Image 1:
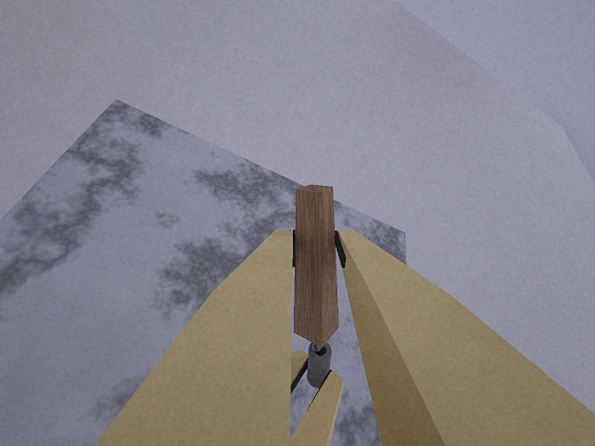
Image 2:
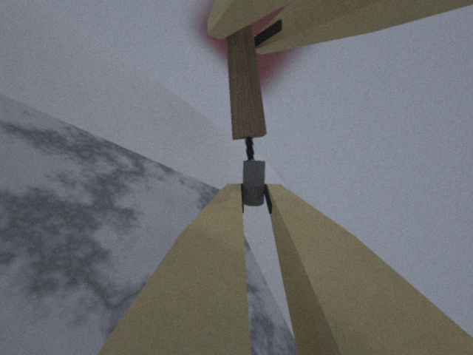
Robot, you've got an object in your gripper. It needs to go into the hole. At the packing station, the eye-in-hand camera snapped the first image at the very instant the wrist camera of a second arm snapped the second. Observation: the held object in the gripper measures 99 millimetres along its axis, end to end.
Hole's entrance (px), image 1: [320, 349]
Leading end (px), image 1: [316, 347]
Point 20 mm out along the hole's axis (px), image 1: [322, 326]
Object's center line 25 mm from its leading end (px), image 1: [316, 314]
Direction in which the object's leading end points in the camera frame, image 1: [0.04, 0.94, 0.35]
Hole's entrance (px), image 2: [254, 161]
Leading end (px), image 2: [250, 160]
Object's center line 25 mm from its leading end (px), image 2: [247, 119]
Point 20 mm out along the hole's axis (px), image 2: [254, 128]
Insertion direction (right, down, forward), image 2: [-0.01, 0.99, 0.15]
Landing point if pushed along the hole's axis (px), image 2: [250, 161]
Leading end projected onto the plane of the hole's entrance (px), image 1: [316, 348]
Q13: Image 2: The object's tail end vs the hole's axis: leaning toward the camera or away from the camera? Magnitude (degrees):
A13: 3° away
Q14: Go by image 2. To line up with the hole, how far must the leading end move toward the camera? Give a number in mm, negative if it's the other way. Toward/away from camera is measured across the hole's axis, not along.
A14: -0.7
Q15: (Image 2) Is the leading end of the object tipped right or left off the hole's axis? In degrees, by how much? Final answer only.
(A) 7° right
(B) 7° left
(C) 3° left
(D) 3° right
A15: A
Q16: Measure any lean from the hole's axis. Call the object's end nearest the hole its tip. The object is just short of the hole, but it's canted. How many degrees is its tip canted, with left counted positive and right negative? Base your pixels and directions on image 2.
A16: -7°
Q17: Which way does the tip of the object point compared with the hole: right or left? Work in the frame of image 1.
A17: Right
